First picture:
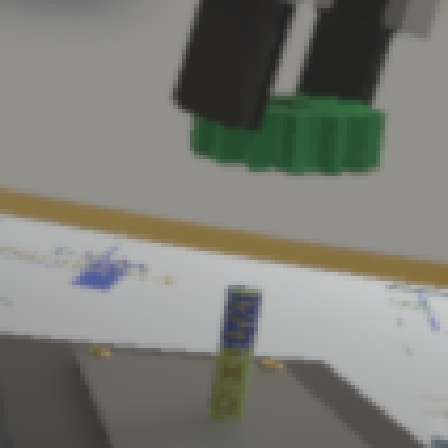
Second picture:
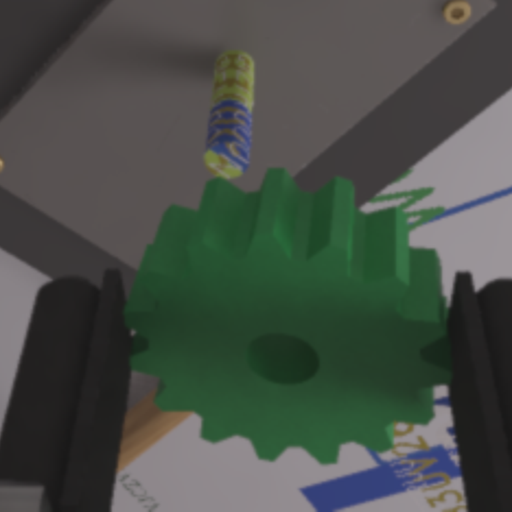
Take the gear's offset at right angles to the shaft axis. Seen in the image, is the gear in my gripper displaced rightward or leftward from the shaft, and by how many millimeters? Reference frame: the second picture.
Rightward, 10.6 mm
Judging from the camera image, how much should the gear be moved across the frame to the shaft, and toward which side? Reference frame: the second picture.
10.6 mm toward the left
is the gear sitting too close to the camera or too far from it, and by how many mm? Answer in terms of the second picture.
too close to the camera, 1.9 mm
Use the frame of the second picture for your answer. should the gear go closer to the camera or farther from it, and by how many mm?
farther from the camera, 1.9 mm
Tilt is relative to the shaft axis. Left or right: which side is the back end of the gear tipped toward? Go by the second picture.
Left
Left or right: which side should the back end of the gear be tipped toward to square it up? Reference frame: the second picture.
Right
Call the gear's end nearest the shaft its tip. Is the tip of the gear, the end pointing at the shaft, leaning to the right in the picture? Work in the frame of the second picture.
Yes
